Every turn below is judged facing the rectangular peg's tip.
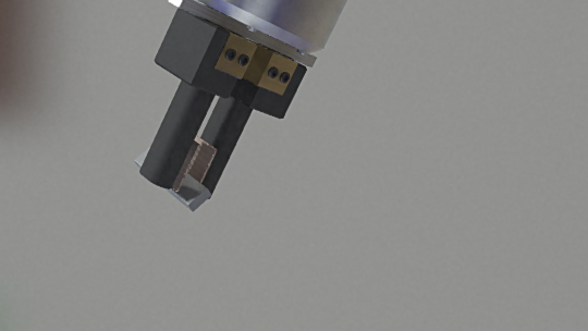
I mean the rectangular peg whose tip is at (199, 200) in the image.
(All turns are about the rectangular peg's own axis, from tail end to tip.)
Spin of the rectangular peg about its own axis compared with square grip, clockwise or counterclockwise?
Clockwise
